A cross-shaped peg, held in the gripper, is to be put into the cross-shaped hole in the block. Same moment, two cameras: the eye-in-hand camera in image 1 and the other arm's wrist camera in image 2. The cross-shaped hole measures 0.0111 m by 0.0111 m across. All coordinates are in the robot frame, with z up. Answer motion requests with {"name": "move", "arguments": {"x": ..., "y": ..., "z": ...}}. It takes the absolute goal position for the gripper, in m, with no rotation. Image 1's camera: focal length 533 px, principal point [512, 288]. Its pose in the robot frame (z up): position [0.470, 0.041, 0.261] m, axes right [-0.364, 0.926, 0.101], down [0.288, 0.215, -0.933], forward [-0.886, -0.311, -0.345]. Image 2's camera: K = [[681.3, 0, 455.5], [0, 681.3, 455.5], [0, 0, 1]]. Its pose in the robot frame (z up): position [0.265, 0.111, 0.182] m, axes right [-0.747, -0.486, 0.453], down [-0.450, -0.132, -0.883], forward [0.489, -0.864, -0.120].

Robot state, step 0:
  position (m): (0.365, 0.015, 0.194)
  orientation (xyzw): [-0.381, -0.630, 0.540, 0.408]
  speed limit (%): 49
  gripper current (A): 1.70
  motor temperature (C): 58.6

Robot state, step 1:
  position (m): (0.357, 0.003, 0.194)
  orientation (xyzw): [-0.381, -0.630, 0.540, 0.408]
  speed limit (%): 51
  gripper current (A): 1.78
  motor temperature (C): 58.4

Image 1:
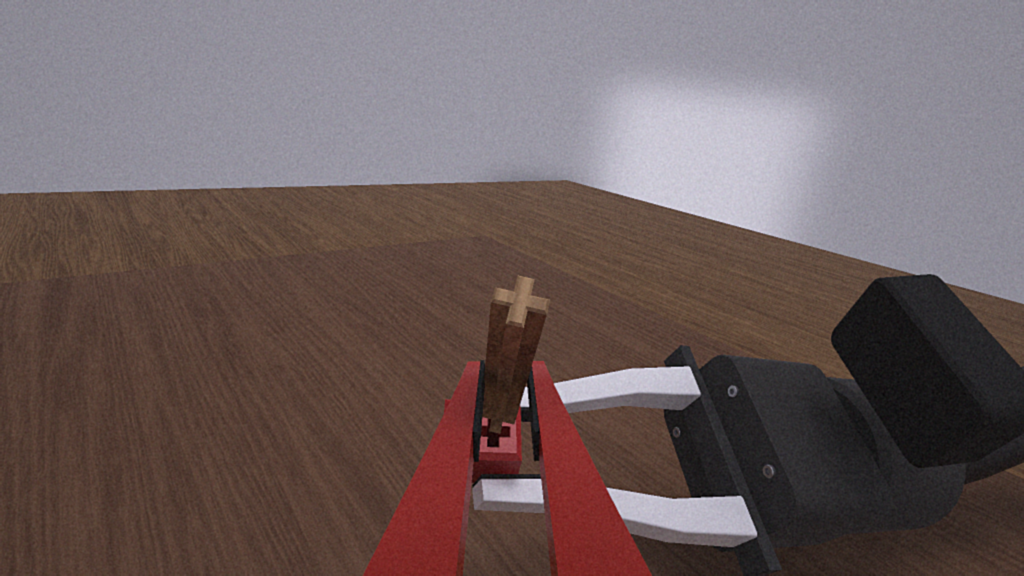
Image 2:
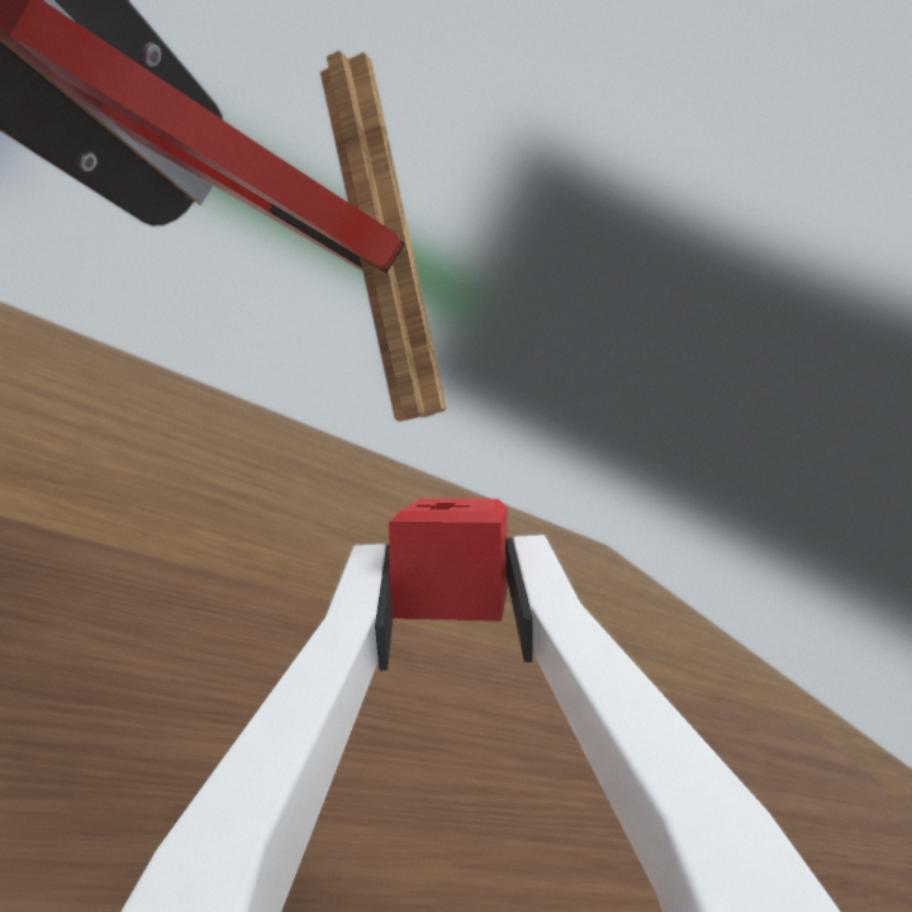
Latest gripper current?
1.78 A

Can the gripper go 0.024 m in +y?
{"name": "move", "arguments": {"x": 0.357, "y": 0.027, "z": 0.194}}
